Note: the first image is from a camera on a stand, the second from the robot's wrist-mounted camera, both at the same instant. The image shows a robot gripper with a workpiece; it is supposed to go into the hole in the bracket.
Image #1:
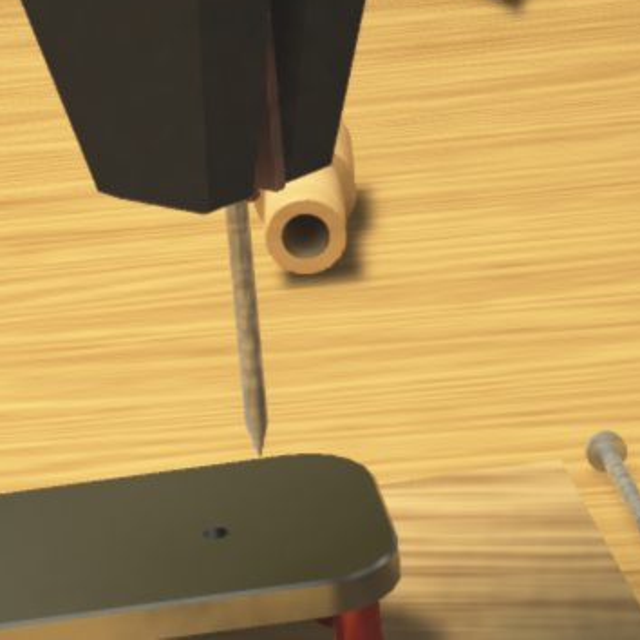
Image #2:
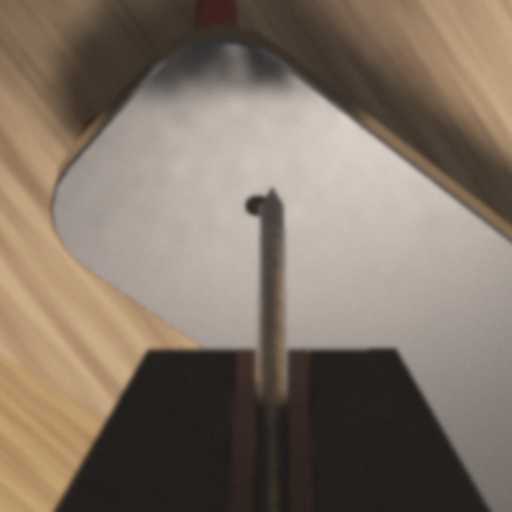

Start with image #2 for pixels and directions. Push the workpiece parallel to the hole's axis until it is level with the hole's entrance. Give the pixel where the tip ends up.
(266, 130)
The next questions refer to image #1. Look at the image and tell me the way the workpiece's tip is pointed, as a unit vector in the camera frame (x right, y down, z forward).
[0.11, 0.96, 0.25]
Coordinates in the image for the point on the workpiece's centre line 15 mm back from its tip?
(246, 317)
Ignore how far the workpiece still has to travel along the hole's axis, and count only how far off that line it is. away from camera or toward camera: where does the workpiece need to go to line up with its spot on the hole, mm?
away from camera, 7 mm
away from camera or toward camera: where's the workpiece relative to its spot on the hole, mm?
toward camera, 7 mm
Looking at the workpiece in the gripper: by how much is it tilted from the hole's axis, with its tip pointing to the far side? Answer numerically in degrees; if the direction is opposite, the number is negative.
-3
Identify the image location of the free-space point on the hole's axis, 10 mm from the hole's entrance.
(205, 447)
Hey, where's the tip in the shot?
(259, 455)
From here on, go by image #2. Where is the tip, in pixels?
(272, 188)
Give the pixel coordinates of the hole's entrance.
(257, 205)
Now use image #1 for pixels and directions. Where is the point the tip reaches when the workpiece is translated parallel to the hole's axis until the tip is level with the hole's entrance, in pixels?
(271, 557)
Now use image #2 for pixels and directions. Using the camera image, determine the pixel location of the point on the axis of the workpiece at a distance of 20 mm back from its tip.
(272, 323)
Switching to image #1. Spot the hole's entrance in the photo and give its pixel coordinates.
(216, 533)
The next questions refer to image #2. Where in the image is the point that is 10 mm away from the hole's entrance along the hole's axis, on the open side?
(261, 259)
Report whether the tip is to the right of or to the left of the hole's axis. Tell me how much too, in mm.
2 mm right
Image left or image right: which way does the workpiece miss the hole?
Image right
